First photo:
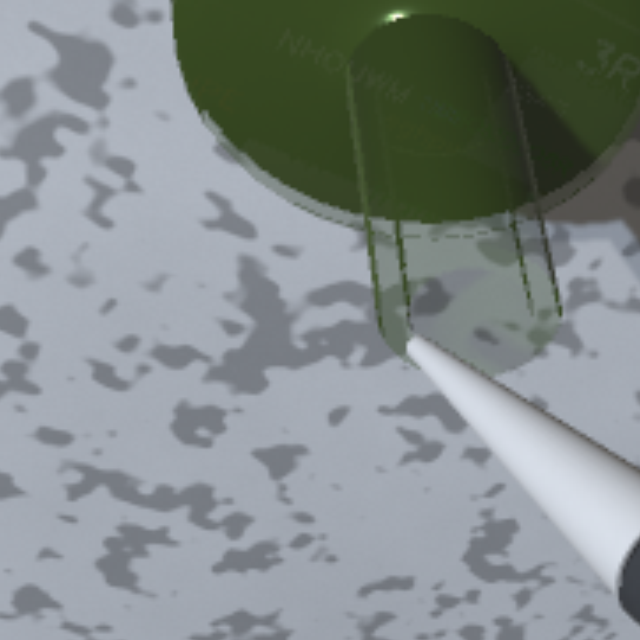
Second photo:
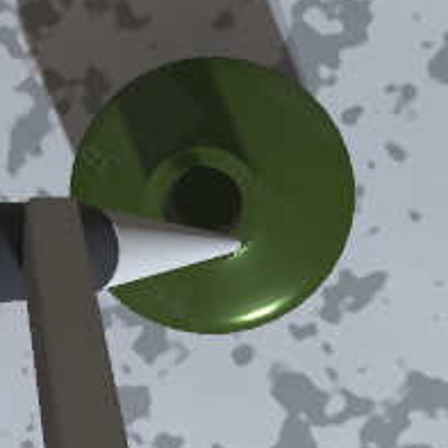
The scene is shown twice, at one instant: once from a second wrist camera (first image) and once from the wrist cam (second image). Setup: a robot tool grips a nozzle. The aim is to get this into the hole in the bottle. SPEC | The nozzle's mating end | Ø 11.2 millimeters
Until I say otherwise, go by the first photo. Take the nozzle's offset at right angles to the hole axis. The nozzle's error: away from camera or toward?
Toward the camera.
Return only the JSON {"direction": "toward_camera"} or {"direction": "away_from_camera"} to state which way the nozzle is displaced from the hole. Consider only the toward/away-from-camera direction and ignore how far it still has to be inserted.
{"direction": "toward_camera"}
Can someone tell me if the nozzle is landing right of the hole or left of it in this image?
It's landing left of it.
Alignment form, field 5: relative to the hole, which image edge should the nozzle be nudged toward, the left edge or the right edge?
Right edge
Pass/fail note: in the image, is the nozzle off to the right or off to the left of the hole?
Off to the left
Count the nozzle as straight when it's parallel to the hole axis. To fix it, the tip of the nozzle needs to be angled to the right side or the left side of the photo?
It needs to be angled to the right side.
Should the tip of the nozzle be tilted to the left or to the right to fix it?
The tip should be tilted to the right.
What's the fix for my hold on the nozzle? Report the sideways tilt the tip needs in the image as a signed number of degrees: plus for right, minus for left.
32°
